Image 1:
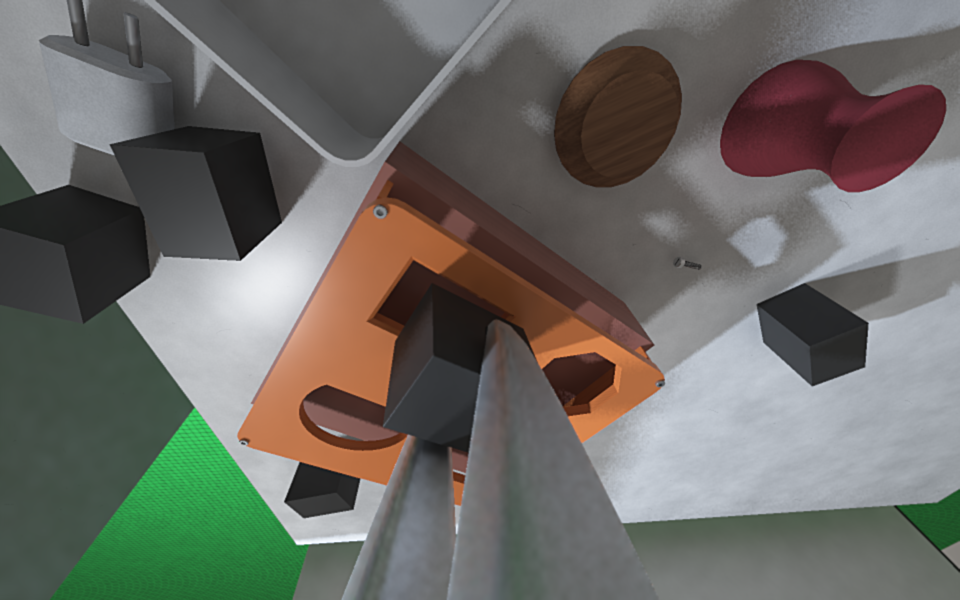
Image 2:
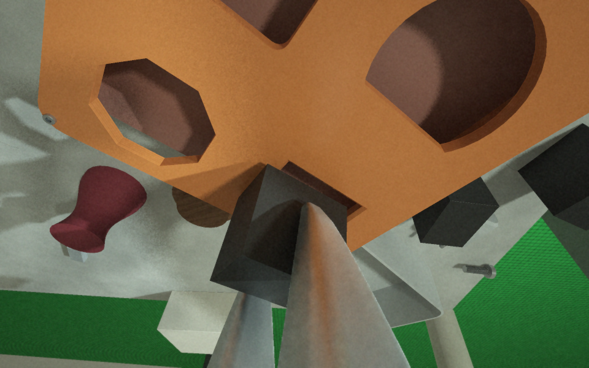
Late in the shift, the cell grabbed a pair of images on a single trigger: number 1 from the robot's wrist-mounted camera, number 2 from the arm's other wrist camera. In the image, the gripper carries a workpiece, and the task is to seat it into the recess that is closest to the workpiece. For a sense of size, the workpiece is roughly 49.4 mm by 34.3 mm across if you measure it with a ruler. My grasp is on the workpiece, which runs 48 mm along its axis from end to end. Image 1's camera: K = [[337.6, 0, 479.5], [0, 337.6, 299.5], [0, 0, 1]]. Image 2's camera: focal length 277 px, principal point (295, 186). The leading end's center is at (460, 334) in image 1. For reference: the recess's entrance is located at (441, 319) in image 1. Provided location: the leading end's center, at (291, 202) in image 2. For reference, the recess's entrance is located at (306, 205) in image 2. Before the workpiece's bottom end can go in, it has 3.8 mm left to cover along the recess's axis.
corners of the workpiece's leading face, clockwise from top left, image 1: (431, 282), (523, 328), (483, 377), (394, 340)
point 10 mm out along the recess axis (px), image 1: (441, 333)
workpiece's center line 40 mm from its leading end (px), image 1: (469, 398)
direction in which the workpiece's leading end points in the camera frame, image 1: [-0.13, -0.50, 0.86]
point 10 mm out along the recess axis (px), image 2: (305, 219)
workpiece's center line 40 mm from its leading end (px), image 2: (279, 270)
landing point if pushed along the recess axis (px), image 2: (292, 197)
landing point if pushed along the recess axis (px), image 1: (460, 329)
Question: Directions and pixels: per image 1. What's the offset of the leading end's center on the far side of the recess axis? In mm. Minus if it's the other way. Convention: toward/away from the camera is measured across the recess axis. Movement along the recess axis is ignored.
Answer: 6.0
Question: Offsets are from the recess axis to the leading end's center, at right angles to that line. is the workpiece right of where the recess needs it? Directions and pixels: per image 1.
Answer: yes
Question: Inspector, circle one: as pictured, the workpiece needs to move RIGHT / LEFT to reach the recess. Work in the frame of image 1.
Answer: Left
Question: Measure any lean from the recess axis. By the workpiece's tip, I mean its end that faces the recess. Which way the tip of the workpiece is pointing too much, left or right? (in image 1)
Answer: It points too much to the left.
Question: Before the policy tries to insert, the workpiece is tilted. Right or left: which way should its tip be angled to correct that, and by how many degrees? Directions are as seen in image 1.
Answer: Right, 4 degrees
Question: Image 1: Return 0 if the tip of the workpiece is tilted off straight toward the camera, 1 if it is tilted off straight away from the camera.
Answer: 1
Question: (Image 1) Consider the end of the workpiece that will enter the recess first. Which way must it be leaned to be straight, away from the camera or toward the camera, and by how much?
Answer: Toward the camera, 5°
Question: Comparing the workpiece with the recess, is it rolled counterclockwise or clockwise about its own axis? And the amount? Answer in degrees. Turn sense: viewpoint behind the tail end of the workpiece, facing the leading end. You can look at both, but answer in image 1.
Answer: counterclockwise, 3°
